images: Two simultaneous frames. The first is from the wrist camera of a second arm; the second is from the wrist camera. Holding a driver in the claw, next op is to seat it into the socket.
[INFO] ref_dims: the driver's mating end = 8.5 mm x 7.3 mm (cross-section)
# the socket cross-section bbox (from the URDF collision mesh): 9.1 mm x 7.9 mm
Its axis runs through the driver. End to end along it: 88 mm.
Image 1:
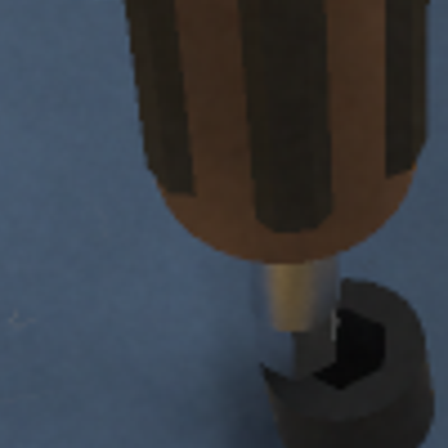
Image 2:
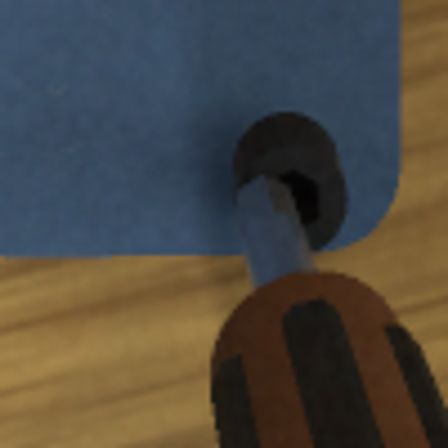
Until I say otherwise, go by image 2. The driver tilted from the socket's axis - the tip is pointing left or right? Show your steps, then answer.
Tip at [262, 202]
30 mm back along its center line: [302, 342]
If it were straight, that would be at [278, 330]
The difference has a component of 21.6 px right
At about 8.75 px/mm, that's 21.6 / 8.75 = 2.5 mm
Its back end leans asin(2.5 / 30) = 5° that way, so its tip points left
Answer: Left

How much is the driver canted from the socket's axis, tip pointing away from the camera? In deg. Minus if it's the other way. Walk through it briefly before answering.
If it were straight, the driver would be seen about 26° from end-on
It's seen about 31° from end-on
Its back end leans 31 - 26 = 5° away from the camera, so its tip points toward the camera
Answer: -5

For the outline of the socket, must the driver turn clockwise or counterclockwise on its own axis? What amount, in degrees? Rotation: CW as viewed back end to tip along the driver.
0°

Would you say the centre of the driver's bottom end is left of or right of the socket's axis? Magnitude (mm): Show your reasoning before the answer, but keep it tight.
Tip at [262, 202], socket at [292, 201]
Gap along the axis ≈ 0.5 mm
Pushed straight in, it lands at [262, 200]
Its miss has a component of 29.8 px left
Scale that way ≈ 7.25 px/mm
Offset = 29.8 / 7.25 = 4.1 mm
Answer: 4.1 mm left
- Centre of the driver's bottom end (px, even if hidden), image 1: [297, 344]
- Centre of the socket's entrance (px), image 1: [342, 348]
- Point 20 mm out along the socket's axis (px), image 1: [318, 228]
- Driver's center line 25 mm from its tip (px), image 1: [288, 205]
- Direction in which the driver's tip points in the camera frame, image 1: [-0.06, 0.56, 0.83]
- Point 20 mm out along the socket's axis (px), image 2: [306, 281]
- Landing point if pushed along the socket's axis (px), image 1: [297, 347]

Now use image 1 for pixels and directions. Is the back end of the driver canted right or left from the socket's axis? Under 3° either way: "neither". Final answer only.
Right

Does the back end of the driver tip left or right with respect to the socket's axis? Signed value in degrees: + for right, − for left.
+4
